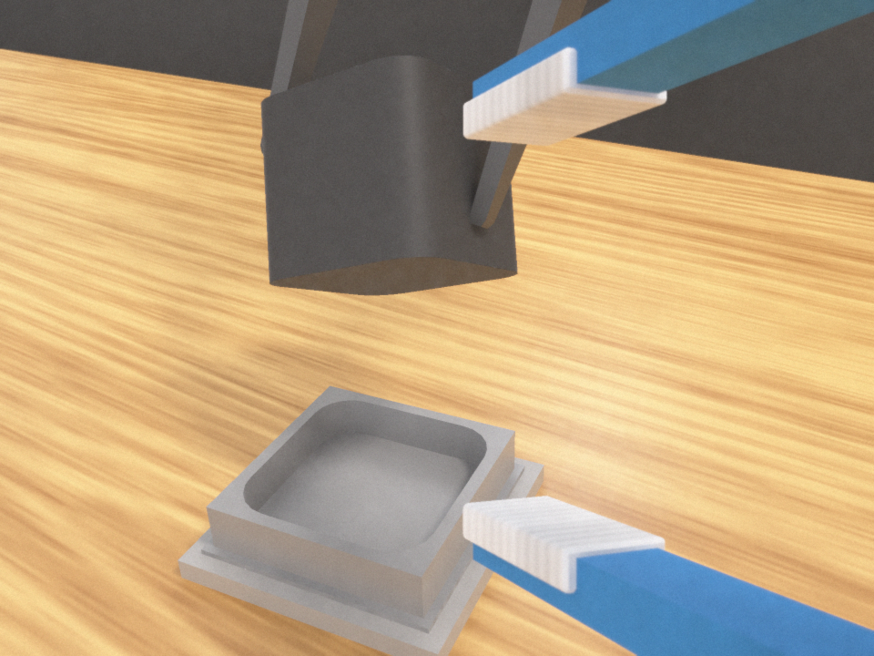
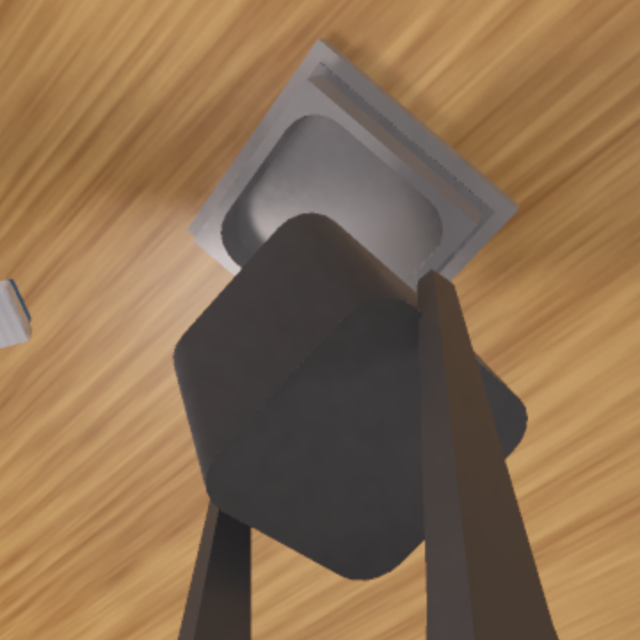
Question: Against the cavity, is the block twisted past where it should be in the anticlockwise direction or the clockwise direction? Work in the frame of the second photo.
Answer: clockwise

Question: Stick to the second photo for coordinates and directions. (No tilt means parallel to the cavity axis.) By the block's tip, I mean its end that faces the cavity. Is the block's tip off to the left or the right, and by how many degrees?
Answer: The left, 33.7°

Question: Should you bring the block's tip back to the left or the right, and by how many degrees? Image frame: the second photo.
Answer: The right, 33.7°

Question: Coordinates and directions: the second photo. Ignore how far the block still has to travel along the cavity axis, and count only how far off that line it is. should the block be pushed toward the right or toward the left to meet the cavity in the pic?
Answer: toward the left

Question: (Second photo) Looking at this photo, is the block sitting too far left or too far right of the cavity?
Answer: It's sitting too far right.

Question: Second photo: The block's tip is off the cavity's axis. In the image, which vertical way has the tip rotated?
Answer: Up

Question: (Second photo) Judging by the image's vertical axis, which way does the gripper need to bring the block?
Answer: Up
